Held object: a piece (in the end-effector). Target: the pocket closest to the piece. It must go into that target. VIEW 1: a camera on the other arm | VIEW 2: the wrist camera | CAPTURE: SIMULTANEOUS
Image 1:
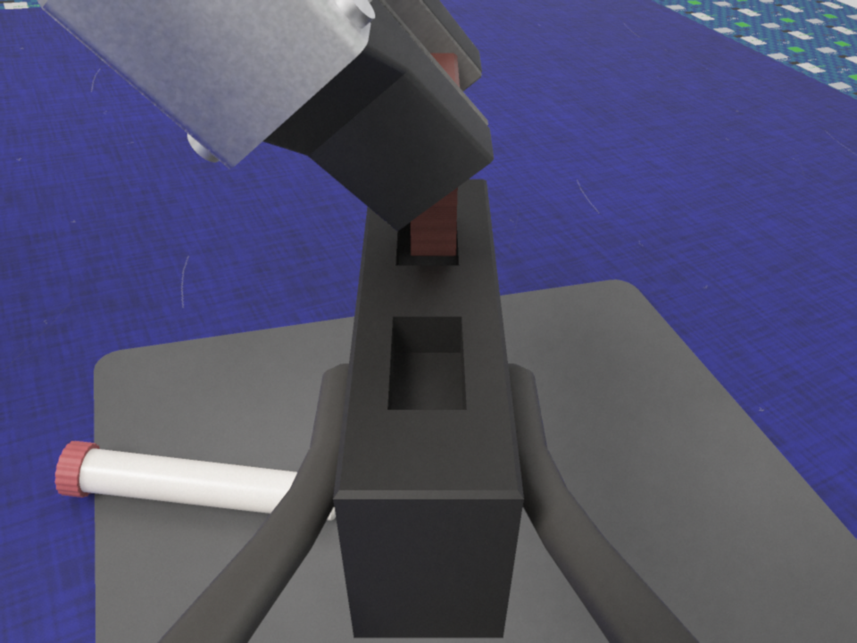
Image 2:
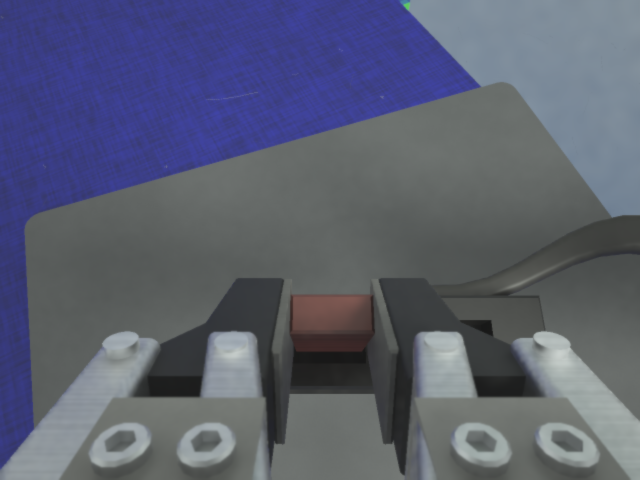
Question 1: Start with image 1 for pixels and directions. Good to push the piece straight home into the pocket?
Yes. It's lined up and straight, so slide it straight in.
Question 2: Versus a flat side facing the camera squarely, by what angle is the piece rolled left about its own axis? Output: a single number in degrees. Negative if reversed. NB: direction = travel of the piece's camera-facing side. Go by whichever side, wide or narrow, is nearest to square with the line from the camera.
0
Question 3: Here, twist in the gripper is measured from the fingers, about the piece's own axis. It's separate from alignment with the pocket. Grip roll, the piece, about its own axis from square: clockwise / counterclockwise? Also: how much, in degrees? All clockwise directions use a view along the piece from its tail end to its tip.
0°
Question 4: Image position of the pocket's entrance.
(427, 233)
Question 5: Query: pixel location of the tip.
(433, 231)
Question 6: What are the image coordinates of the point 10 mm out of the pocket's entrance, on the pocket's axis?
(427, 182)
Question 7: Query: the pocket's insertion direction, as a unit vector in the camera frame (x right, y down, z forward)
[0.00, 0.75, 0.66]
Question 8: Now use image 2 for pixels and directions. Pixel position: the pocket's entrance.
(327, 341)
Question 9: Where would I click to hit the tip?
(328, 336)
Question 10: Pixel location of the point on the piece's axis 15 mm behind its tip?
(330, 325)
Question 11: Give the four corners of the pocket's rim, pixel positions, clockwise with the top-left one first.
(289, 319), (364, 319), (366, 363), (288, 363)
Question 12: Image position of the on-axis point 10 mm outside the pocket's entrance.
(327, 334)
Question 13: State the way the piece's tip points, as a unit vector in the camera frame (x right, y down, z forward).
[0.00, 0.36, 0.93]
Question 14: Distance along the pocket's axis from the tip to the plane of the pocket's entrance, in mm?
0.7 mm
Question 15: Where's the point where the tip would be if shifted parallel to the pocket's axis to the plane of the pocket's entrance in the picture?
(328, 336)
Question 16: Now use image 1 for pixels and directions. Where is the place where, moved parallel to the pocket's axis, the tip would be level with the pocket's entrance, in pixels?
(433, 234)
